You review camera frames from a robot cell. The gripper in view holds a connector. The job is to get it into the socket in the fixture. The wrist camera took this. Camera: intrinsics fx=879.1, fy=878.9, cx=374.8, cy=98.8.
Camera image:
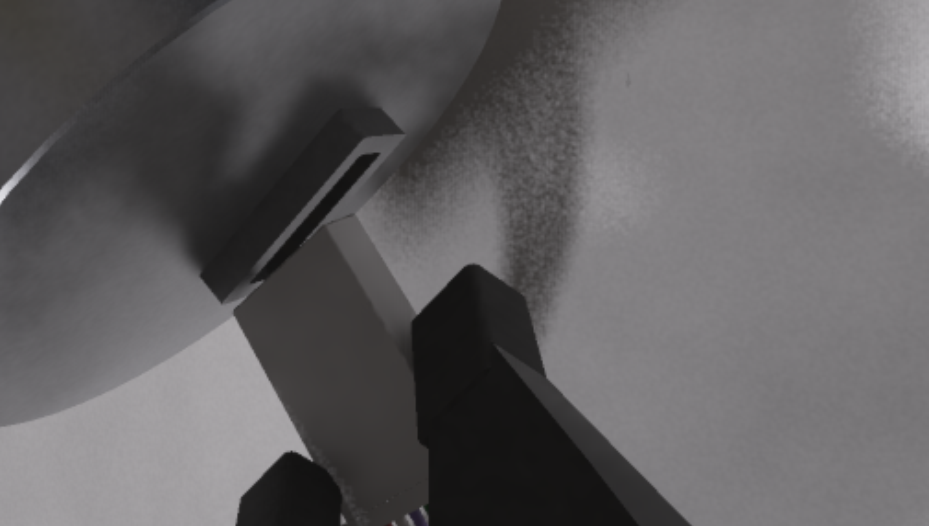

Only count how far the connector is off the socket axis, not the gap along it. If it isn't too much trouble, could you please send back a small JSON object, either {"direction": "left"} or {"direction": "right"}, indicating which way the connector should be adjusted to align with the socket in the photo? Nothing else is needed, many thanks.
{"direction": "right"}
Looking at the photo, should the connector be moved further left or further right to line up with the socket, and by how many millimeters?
Further right, 5.2 mm
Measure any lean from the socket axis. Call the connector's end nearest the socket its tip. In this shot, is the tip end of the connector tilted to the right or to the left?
It's tilted to the right.
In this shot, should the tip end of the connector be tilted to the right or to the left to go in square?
It should be tilted to the left.
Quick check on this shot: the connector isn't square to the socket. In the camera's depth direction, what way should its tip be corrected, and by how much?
Away from the camera, 3°
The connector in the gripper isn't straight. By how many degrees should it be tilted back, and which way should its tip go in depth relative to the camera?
3°, tip away from the camera
